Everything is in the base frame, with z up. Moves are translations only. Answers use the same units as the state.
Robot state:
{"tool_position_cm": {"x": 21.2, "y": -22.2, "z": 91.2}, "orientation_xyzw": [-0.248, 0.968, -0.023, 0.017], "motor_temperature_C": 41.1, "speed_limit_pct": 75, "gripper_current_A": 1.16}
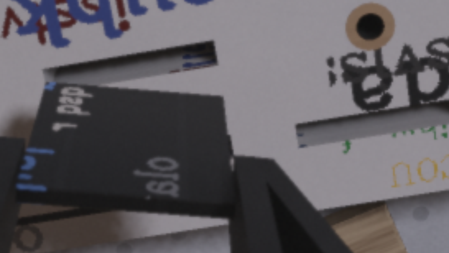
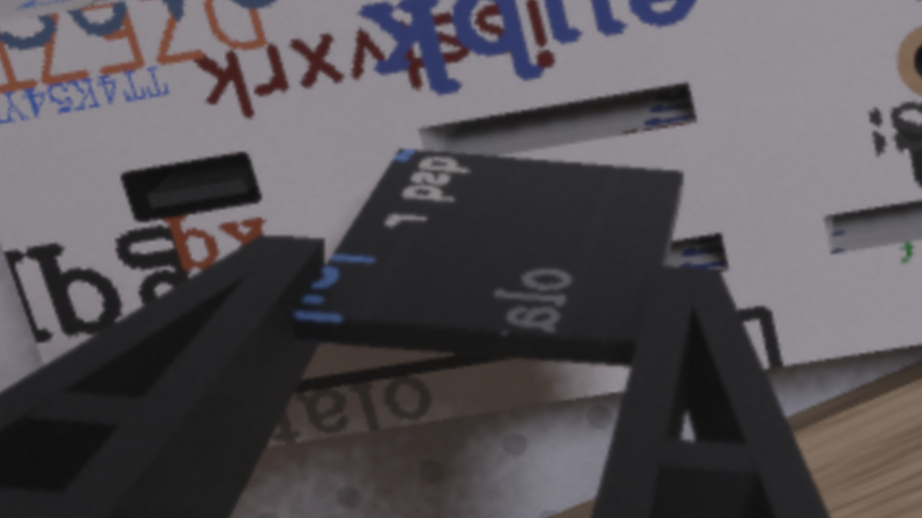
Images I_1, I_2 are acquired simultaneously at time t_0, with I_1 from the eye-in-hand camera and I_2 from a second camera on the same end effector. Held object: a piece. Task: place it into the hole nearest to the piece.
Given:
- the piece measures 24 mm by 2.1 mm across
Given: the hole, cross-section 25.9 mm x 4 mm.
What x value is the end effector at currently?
21.2 cm

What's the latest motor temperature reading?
41.1 C

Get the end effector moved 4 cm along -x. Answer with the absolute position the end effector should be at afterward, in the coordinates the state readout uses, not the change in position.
{"x": 17.2, "y": -22.2, "z": 91.2}
